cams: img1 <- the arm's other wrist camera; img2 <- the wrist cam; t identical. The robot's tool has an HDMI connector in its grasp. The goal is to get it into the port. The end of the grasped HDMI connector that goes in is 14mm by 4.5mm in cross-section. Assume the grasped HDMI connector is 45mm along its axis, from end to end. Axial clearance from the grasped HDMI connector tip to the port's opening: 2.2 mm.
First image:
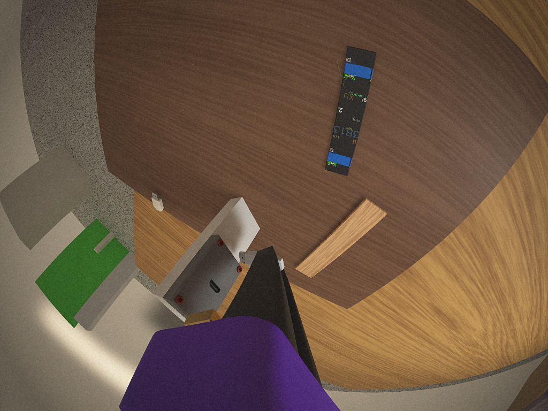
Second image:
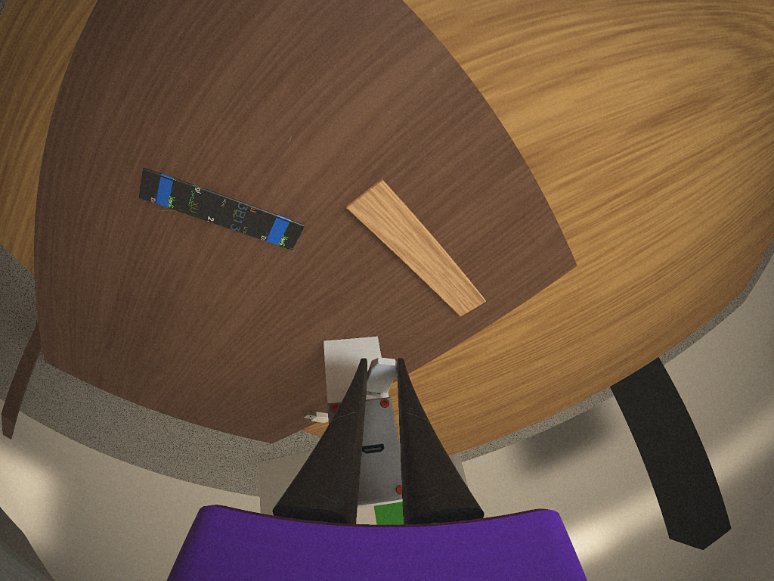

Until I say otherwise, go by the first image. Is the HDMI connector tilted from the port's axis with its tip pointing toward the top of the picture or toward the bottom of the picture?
Up
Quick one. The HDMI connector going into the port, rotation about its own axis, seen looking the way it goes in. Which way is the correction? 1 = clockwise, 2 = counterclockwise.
2
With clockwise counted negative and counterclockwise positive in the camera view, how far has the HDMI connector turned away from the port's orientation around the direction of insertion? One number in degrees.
-9°
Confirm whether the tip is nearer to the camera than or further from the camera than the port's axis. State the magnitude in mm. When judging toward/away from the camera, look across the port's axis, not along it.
Further, 30.0 mm
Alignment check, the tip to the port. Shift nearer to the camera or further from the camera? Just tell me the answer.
Nearer
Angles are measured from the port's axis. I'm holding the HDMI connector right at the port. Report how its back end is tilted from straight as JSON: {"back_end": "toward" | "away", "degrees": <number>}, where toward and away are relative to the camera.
{"back_end": "away", "degrees": 7}
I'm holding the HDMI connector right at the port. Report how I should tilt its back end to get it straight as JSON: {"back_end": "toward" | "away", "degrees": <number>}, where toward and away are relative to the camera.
{"back_end": "toward", "degrees": 7}
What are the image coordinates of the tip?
(241, 258)
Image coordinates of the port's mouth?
(214, 287)
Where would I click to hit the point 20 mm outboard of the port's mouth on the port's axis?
(230, 289)
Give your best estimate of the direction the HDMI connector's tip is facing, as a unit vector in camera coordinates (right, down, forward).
[-0.89, -0.01, 0.46]
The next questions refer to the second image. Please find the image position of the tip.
(373, 393)
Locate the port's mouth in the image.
(372, 448)
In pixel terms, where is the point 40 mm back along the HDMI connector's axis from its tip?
(385, 365)
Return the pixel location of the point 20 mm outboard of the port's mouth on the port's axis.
(373, 440)
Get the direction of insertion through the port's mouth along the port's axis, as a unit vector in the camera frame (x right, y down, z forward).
[-0.07, 0.69, 0.72]
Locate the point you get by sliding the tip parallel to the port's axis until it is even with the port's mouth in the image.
(373, 394)
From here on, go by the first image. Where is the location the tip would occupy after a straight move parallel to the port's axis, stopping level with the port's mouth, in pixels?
(239, 258)
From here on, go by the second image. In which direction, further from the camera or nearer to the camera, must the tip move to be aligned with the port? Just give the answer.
Nearer
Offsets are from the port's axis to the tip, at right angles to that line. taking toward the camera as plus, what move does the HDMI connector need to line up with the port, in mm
+42.0 mm
